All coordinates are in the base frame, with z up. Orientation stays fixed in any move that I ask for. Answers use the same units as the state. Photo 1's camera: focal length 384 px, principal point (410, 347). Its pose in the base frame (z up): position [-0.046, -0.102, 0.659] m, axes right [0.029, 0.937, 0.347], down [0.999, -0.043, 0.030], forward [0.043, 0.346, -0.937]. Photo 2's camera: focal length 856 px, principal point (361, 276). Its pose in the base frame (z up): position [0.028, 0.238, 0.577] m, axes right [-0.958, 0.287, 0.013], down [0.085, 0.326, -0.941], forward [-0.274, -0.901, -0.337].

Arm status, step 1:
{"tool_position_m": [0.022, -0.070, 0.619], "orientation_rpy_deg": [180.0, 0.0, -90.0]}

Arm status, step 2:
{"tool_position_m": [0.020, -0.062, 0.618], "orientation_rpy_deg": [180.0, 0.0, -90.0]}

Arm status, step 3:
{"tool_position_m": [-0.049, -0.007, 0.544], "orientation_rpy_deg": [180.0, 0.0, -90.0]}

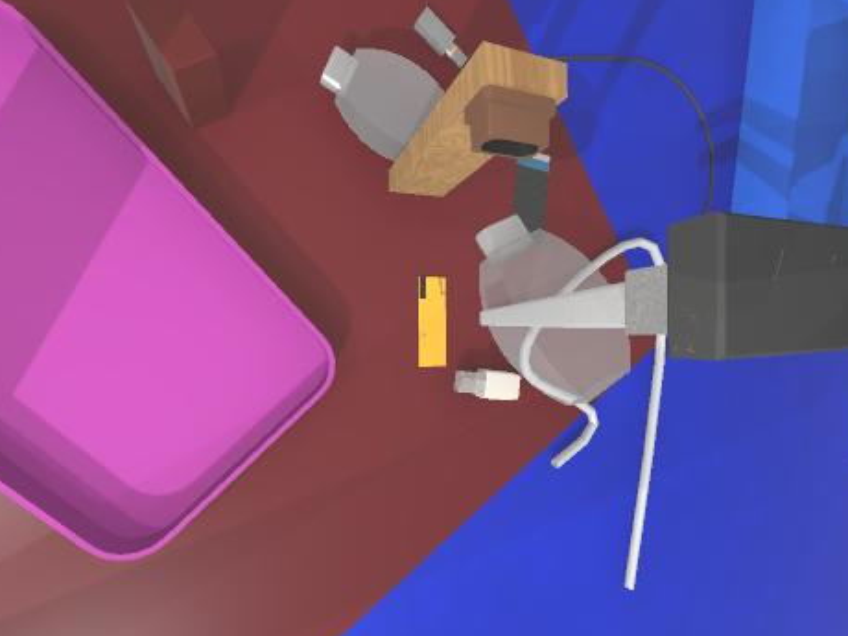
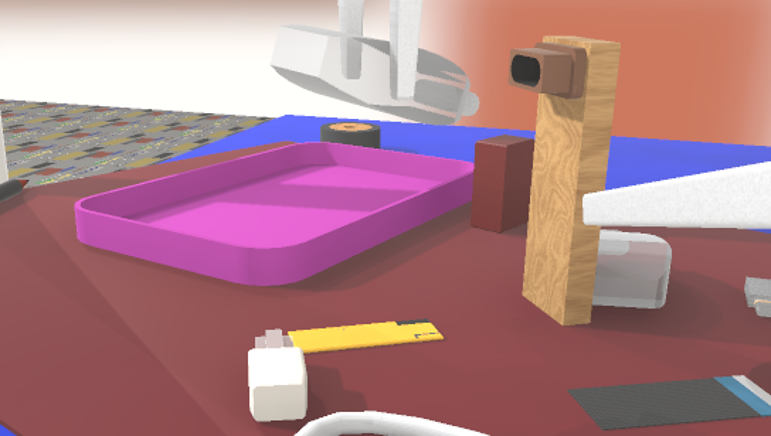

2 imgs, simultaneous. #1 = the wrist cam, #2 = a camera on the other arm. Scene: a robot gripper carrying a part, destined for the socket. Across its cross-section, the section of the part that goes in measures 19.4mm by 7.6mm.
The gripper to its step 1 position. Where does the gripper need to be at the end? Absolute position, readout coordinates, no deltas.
[0.022, -0.070, 0.619]
